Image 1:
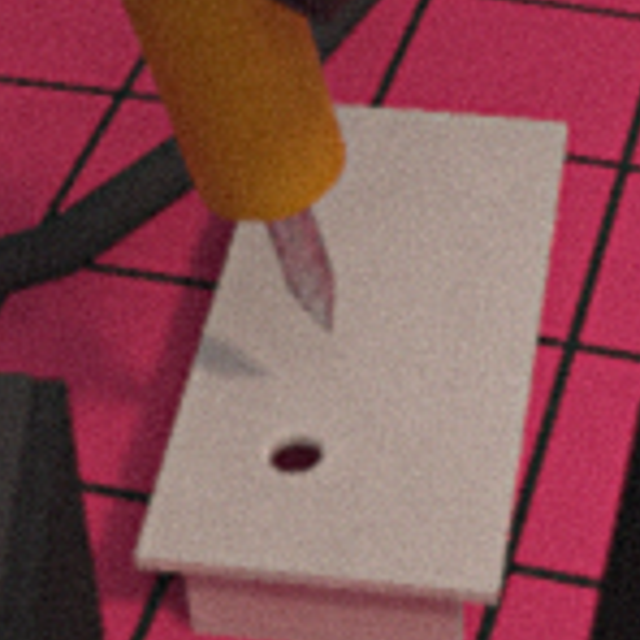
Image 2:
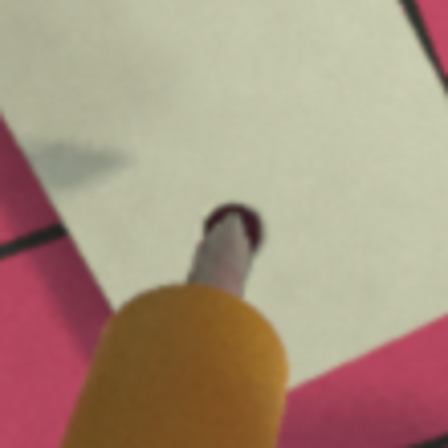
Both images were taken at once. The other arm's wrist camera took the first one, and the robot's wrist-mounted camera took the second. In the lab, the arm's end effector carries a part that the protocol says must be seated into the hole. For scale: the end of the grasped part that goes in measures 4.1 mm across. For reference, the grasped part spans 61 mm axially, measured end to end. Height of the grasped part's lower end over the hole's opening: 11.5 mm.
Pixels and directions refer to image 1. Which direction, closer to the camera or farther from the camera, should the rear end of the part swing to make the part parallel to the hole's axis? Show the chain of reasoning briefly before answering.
If it were straight, the part would be seen about 47° from end-on
It's seen about 43° from end-on
Its rear end leans 47 - 43 = 4° closer to the camera, so its tip points farther from the camera
Answer: Farther
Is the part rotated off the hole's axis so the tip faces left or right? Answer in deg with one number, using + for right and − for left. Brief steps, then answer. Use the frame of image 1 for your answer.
Tip at [328, 329]
30 mm back along its center line: [239, 76]
If it were straight, that would be at [311, 46]
The difference has a component of 74.6 px left
At about 13.21 px/mm, that's 74.6 / 13.21 = 5.6 mm
Its rear end leans asin(5.6 / 30) = 11° that way, so its tip points right
Answer: 11
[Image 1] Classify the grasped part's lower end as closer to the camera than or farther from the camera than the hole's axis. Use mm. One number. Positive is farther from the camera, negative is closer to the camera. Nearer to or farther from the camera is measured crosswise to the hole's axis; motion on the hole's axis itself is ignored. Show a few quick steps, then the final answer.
Image 1: tip at [328, 329], hole at [294, 451]
Image 2: tip at [234, 216], hole at [232, 233]
Let g be the gap along the axis, d the offset away from image 1's camera, and s the offset to the right in image 1
s ≈ 3.8 mm
In image 1 it looks 10.3 mm out along the axis: 0.68 g + 0.73 d - 0.01 s = 10.3
In image 2 it looks -1.2 mm out along the axis: 0.31 g - 0.63 d - 0.71 s = -1.2
Solving: g = 11.6 mm, d = 3.3 mm
Answer: 3.3
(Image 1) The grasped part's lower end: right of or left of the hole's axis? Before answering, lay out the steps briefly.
Tip at [328, 329], hole at [294, 451]
Gap along the axis ≈ 11.5 mm
Pushed straight in, it lands at [334, 421]
Its miss has a component of 42.0 px right
Scale that way ≈ 11.1 px/mm
Offset = 42.0 / 11.1 = 3.8 mm
Answer: Right
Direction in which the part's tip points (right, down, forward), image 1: [0.19, 0.53, 0.83]
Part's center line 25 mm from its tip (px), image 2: [179, 410]
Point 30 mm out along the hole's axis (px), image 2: [211, 379]
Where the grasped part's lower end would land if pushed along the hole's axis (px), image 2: [240, 172]
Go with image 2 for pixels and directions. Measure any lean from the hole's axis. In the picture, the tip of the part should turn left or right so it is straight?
left
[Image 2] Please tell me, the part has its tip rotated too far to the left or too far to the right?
Too far to the right.
